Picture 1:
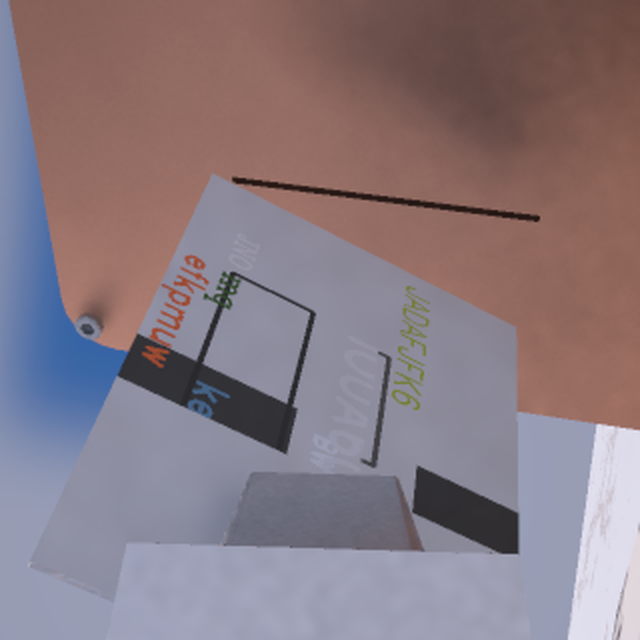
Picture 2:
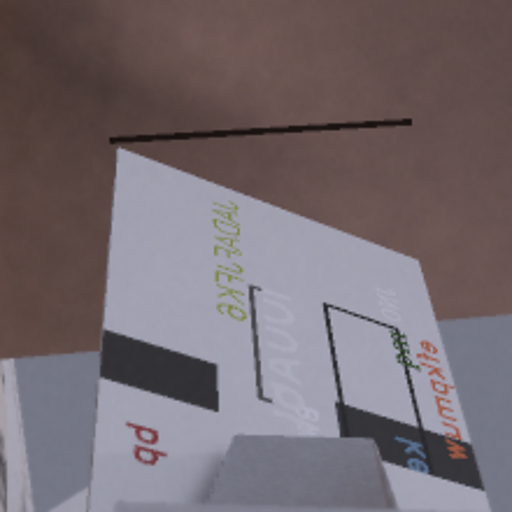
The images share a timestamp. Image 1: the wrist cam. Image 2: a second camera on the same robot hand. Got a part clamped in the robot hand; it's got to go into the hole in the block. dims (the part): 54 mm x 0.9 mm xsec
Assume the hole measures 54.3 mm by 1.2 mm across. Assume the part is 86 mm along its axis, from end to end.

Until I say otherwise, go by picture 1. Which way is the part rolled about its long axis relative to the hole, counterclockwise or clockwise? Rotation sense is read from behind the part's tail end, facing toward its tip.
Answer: Clockwise
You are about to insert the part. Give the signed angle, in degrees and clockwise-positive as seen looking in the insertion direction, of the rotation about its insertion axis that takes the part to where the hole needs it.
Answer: -24°
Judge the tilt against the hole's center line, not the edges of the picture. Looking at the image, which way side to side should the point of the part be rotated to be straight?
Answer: Right
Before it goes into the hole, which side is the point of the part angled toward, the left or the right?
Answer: It's angled toward the left.
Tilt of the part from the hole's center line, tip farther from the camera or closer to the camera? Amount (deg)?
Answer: 6 degrees farther
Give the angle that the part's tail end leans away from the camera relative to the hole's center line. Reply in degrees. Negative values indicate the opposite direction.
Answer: -6
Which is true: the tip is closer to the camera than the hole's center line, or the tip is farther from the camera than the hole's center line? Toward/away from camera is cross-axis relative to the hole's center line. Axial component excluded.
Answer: Closer
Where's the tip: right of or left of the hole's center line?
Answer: Right
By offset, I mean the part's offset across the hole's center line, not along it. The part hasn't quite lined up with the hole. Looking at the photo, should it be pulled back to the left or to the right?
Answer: It should be pulled back to the left.
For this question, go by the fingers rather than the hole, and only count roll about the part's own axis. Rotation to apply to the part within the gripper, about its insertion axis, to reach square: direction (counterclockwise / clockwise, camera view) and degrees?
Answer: counterclockwise, 25°
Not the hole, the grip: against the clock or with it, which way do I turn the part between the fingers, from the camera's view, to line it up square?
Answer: against
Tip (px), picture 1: (367, 254)
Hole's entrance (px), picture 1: (382, 199)
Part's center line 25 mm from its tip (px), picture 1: (350, 339)
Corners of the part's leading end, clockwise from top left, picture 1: (221, 176), (508, 322), (505, 326), (218, 181)
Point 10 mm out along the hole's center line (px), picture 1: (371, 228)
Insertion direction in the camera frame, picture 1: [0.23, -0.68, 0.70]
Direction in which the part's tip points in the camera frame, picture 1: [0.14, -0.64, 0.76]
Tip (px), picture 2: (275, 208)
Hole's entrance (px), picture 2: (263, 131)
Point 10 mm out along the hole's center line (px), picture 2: (272, 154)
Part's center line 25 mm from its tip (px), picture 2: (286, 299)
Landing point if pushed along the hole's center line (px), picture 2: (254, 149)
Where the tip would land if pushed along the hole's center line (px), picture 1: (393, 182)
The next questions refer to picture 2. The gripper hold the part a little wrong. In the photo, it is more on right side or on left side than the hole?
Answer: Left side
